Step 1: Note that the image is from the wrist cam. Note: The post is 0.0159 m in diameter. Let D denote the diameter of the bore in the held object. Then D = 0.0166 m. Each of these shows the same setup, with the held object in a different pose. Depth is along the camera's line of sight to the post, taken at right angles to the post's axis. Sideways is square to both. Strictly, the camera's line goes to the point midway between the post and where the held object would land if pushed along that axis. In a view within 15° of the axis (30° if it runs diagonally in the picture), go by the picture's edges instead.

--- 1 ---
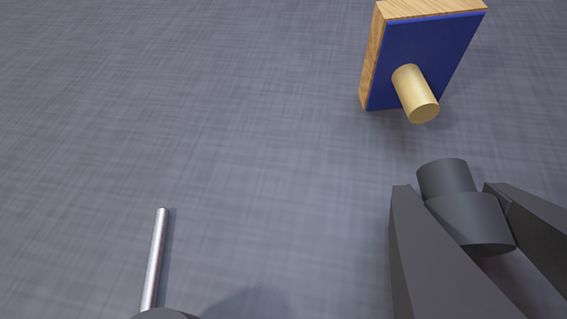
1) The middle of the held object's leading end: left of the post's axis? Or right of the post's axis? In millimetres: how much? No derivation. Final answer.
Left, 4 mm
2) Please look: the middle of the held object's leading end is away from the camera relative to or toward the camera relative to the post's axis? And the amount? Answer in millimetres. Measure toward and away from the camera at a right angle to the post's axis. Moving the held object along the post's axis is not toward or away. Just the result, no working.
Away, 6 mm
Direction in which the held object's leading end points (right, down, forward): [0.01, -0.87, 0.50]

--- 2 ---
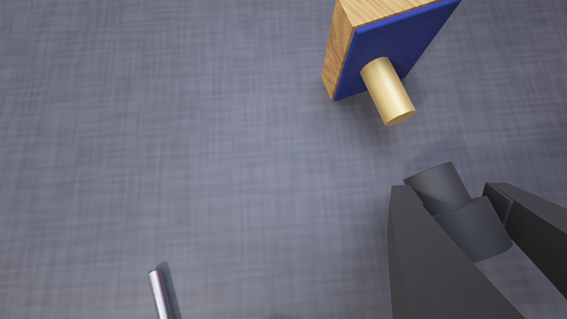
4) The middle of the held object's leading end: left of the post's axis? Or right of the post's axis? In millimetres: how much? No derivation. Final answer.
0 mm
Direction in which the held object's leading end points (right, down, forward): [-0.34, -0.91, 0.25]

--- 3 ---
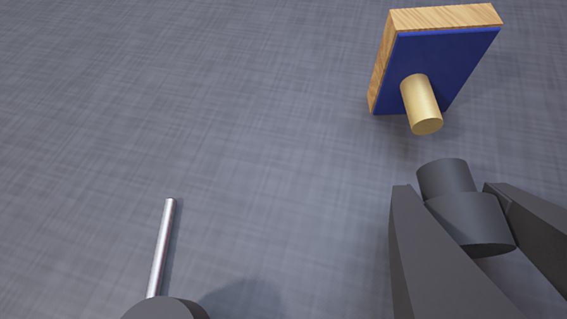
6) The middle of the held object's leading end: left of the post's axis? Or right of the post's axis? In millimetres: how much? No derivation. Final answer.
0 mm
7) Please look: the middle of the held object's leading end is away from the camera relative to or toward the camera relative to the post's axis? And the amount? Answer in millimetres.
0 mm
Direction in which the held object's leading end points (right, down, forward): [0.01, -0.87, 0.50]

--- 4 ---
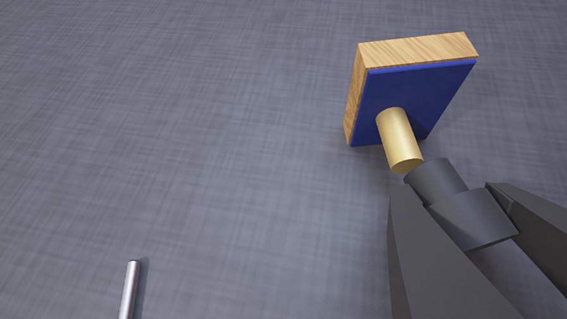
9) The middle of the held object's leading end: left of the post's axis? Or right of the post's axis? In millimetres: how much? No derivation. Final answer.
Right, 7 mm
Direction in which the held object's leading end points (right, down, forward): [-0.27, -0.82, 0.50]

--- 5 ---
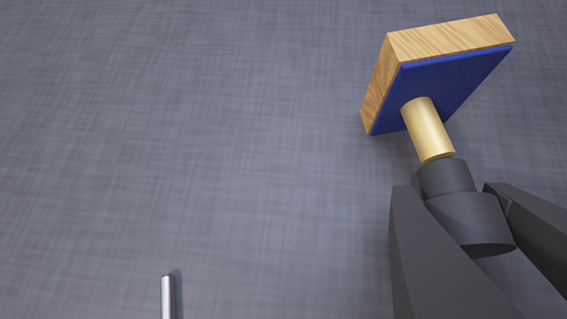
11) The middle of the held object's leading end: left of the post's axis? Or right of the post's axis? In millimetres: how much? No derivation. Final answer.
Left, 1 mm
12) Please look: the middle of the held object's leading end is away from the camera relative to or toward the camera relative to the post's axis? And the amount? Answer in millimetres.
Away, 2 mm
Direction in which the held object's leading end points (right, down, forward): [0.01, -0.87, 0.50]

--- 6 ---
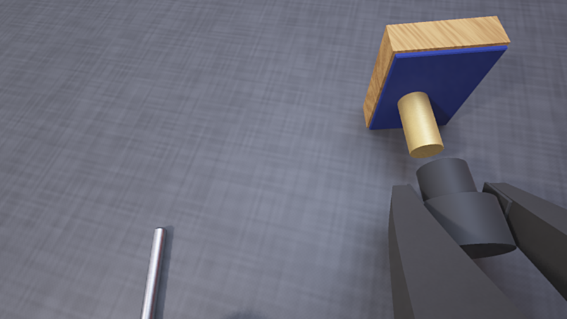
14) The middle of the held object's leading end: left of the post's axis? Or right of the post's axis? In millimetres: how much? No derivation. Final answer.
Right, 4 mm
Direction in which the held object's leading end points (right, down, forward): [0.01, -0.87, 0.50]
